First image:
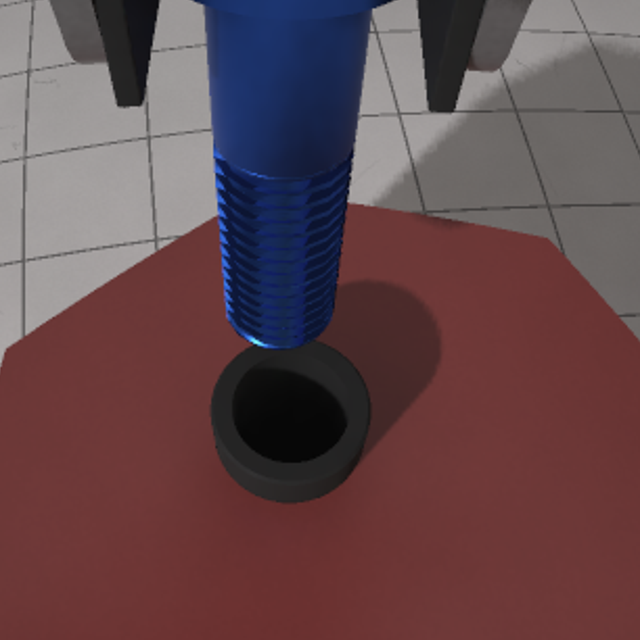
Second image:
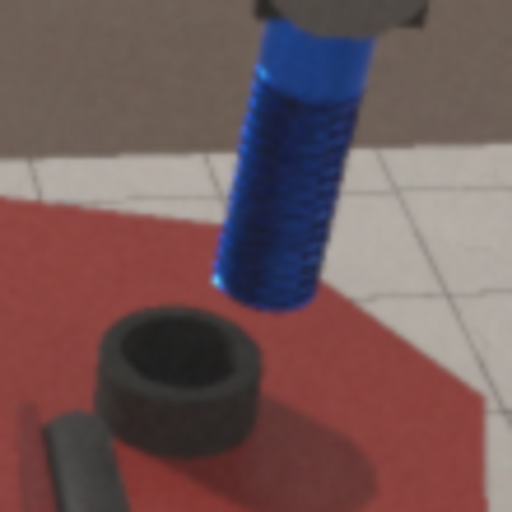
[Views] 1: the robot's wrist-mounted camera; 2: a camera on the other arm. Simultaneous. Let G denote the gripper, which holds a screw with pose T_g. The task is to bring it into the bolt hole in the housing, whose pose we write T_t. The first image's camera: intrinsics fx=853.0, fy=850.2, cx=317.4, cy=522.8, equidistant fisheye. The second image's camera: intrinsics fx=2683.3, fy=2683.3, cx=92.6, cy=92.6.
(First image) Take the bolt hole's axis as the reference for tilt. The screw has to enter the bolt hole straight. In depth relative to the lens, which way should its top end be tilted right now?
Toward the lens
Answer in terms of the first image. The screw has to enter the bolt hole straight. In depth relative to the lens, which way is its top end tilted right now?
Away from the lens
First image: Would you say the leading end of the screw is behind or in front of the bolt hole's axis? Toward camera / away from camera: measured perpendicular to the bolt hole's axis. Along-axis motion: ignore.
Behind
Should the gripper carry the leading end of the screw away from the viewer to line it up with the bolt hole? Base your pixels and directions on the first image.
No
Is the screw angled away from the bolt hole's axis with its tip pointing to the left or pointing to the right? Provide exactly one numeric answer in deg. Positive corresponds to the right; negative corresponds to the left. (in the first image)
0
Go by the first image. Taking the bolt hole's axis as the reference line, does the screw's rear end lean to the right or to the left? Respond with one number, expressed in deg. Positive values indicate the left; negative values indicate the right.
0
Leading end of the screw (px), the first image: (279, 305)
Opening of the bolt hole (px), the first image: (290, 407)
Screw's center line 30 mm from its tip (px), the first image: (285, 104)
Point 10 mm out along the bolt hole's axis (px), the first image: (292, 371)
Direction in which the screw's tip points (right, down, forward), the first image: [-0.05, 0.31, 0.95]
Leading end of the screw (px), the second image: (264, 283)
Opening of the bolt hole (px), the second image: (181, 351)
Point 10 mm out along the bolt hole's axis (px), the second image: (189, 277)
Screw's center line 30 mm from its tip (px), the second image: (316, 48)
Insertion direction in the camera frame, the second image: [-0.07, 0.86, 0.51]
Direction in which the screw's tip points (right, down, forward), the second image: [-0.15, 0.85, 0.51]
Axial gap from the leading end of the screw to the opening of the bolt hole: 8.6 mm
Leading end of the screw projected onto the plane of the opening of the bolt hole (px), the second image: (256, 347)
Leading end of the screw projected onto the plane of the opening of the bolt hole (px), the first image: (279, 340)
